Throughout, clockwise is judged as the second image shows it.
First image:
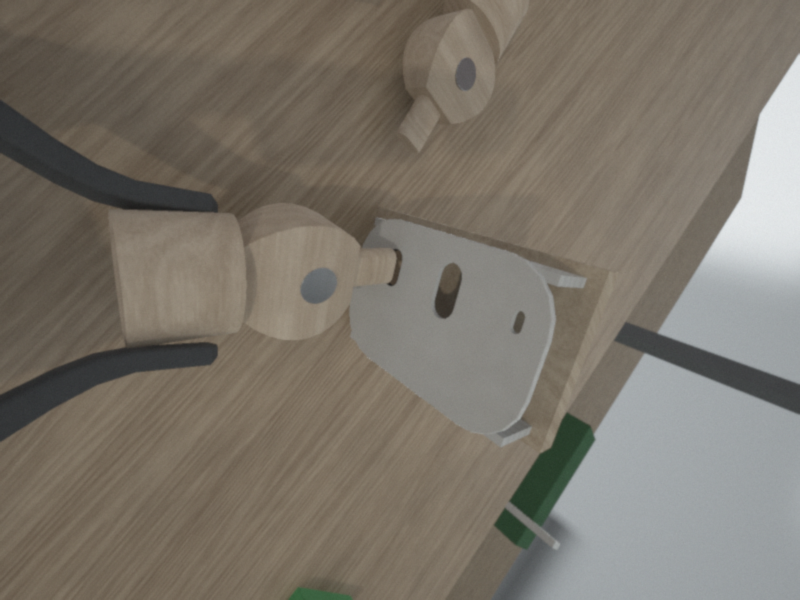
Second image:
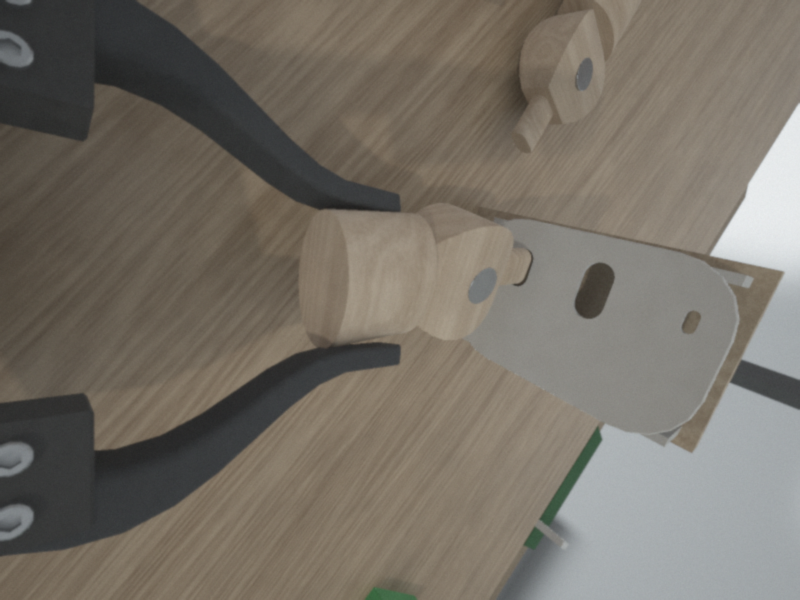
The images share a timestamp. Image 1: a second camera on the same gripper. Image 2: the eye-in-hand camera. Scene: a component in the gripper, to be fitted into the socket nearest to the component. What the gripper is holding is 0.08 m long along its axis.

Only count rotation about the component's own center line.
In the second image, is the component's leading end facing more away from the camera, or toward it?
away
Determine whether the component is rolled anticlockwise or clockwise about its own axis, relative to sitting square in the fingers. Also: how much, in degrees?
clockwise, 28°
